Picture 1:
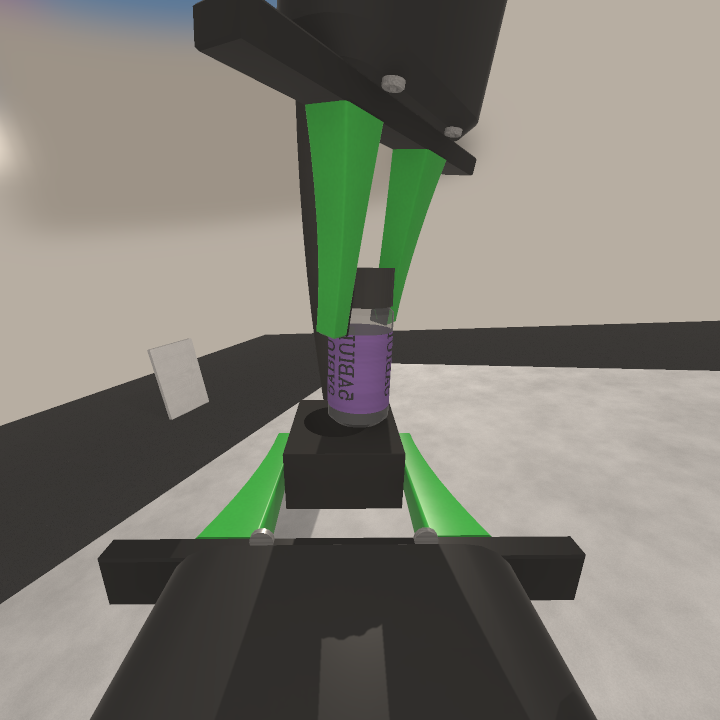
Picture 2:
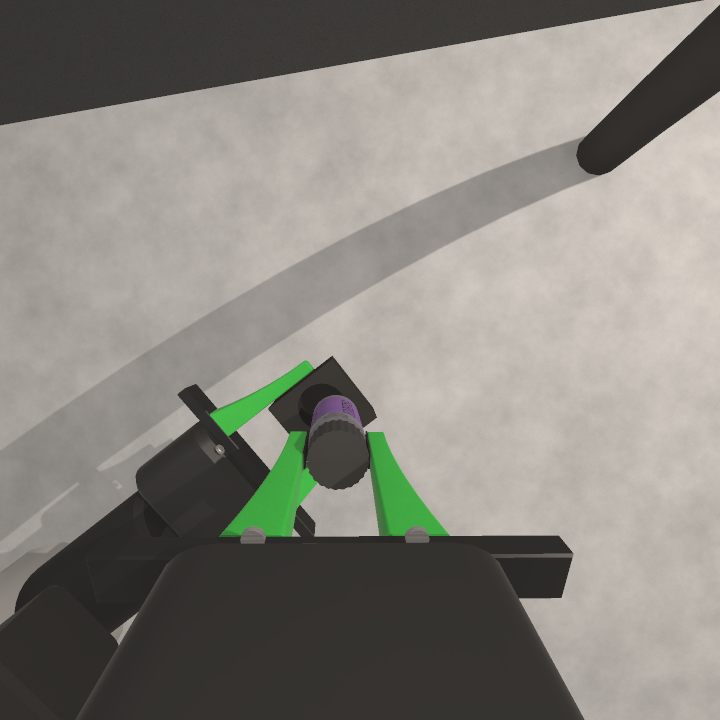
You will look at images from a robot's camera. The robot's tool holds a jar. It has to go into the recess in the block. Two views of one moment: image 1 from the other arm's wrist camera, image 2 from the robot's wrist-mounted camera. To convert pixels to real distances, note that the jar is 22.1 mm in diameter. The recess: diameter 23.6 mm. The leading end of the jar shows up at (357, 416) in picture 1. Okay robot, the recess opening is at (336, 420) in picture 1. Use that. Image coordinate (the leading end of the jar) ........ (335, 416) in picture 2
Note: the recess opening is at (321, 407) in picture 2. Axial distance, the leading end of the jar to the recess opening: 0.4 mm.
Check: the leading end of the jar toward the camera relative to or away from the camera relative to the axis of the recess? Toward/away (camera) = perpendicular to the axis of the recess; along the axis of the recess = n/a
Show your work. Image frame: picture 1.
Picture 1: leading end at (357, 416), recess at (336, 420)
Picture 2: leading end at (335, 416), recess at (321, 407)
Let g be the gap along the axis, d the offset away from picture 1's camera, and s the offset to the right in picture 1
s ≈ 7.7 mm
In picture 1 it looks 1.5 mm out along the axis: 0.89 g + 0.46 d - 0.02 s = 1.5
In picture 2 it looks 3.0 mm out along the axis: 0.26 g - 0.73 d + 0.64 s = 3.0
Solving: g = 0.4 mm, d = 2.8 mm
So: Away
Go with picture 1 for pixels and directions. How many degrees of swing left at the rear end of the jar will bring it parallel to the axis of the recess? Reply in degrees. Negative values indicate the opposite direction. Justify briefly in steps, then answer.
Leading end at (357, 416)
50 mm back along its center line: (362, 276)
If it were straight, that would be at (359, 276)
The difference has a component of 2.4 px right
At about 3.08 px/mm, that's 2.4 / 3.08 = 0.8 mm
Its rear end leans asin(0.8 / 50) = 1° that way, so its leading end points left
So: 1
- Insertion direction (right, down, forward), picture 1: [0.00, 0.95, 0.31]
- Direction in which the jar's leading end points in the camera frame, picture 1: [-0.02, 0.96, 0.29]
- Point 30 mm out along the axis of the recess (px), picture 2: (318, 425)
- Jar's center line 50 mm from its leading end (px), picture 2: (337, 457)
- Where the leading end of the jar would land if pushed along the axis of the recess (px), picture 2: (335, 415)
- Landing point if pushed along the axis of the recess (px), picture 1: (357, 416)
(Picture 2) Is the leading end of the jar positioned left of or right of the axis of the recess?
Right
